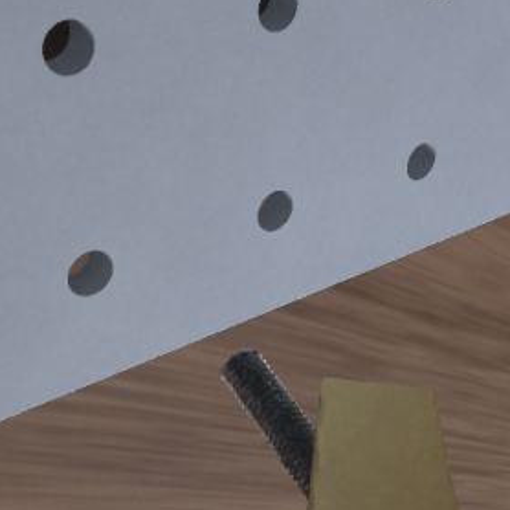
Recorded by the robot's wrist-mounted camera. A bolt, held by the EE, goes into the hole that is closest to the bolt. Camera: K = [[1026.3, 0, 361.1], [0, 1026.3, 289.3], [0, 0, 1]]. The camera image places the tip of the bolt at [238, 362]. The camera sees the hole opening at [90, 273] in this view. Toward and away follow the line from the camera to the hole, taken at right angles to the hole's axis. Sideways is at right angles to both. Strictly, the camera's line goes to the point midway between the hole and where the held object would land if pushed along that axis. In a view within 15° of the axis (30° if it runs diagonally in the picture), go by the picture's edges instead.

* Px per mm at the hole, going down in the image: 8.1
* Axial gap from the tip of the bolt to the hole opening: 28.2 mm
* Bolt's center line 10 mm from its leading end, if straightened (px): [295, 408]
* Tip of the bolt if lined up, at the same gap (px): [221, 382]
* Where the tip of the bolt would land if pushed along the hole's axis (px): [106, 257]

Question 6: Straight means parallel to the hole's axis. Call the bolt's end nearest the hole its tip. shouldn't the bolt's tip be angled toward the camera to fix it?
no

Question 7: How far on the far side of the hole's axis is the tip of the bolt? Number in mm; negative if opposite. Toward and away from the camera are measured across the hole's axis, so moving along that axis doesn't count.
0.2

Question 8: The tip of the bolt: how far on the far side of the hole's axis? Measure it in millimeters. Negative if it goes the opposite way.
0.2

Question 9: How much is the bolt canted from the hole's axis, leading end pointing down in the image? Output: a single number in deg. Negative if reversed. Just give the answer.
-13

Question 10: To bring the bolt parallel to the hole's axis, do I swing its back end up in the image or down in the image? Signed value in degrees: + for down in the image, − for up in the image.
-13

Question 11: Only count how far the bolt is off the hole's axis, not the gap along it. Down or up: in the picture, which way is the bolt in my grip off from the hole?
up

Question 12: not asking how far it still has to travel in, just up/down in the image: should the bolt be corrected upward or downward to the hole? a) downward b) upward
a
